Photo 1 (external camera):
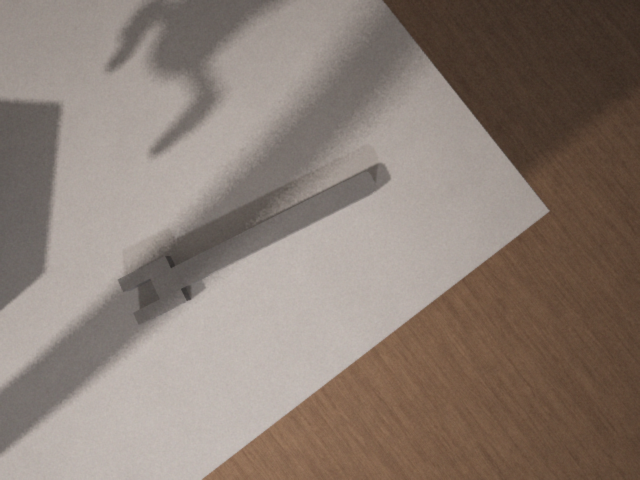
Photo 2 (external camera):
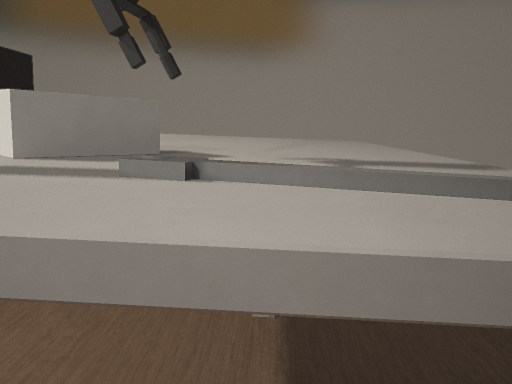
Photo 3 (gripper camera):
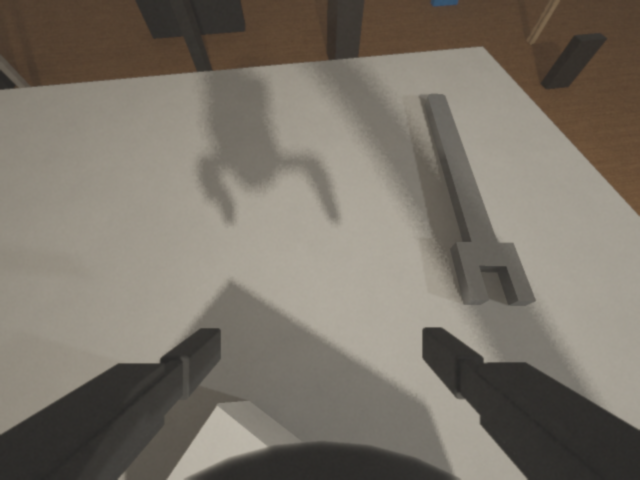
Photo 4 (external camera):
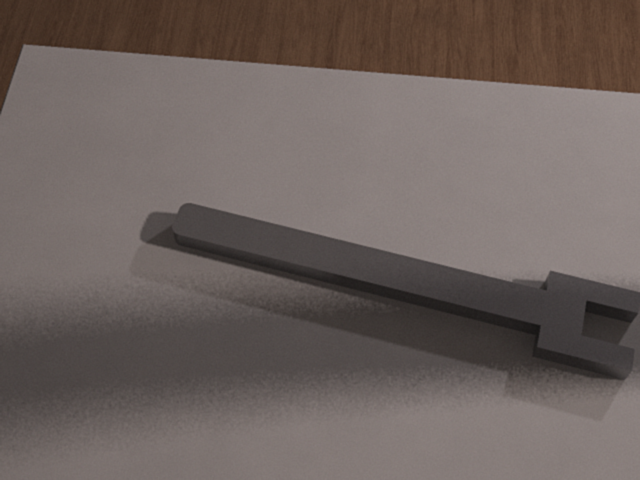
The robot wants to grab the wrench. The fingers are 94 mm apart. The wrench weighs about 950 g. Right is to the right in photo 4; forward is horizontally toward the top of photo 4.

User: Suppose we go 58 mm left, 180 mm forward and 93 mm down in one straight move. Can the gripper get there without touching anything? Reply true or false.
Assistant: true
